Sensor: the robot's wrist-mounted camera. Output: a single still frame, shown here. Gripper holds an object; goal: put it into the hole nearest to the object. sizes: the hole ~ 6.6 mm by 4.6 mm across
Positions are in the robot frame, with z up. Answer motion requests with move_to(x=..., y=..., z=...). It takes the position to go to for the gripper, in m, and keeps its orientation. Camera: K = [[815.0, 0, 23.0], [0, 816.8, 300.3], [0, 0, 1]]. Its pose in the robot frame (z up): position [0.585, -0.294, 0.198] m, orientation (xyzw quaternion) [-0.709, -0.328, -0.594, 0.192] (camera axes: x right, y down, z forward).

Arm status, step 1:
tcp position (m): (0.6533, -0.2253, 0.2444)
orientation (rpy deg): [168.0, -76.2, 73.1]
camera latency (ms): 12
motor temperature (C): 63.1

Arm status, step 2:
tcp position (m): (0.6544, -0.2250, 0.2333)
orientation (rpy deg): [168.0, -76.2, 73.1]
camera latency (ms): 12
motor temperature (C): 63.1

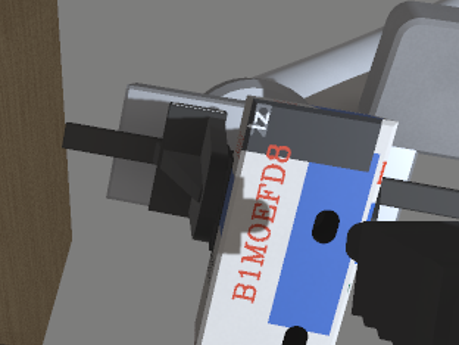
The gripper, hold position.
move_to(x=0.6544, y=-0.2250, z=0.2333)
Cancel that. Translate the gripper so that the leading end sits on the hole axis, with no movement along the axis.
move_to(x=0.6556, y=-0.2258, z=0.2309)
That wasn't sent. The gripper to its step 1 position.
move_to(x=0.6533, y=-0.2253, z=0.2444)
